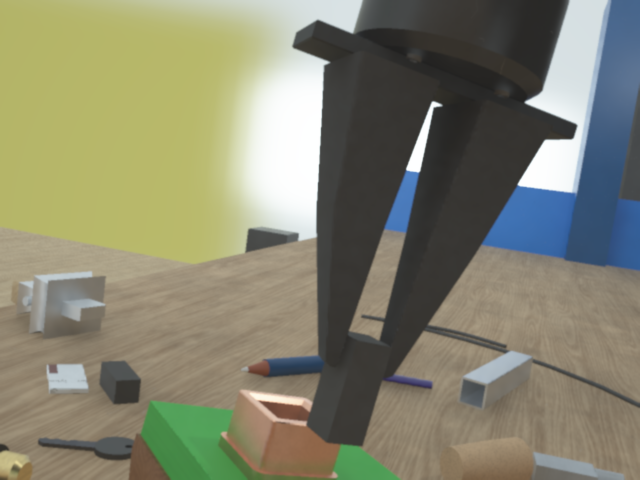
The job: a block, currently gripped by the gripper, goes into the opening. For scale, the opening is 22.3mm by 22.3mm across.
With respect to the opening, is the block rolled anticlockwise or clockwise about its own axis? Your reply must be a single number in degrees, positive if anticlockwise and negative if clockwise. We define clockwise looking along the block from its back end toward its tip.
-1.1

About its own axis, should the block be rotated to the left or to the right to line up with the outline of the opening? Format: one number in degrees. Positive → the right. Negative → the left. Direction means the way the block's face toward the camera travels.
1.1

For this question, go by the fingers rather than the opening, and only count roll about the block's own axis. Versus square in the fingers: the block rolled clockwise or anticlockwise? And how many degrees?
anticlockwise, 11.0°

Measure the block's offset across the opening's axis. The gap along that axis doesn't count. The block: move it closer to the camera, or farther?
Farther

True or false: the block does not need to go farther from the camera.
False

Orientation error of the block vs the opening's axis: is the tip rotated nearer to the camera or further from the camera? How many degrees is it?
0.0°
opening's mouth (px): (291, 408)
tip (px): (333, 436)
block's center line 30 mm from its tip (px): (358, 353)
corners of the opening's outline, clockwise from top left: (254, 394), (302, 401), (330, 422), (280, 417)
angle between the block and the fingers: 0.0°
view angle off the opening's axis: 74.9°
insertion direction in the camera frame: [-0.28, 0.96, 0.02]
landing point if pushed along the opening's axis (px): (332, 440)
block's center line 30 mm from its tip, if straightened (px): (358, 353)
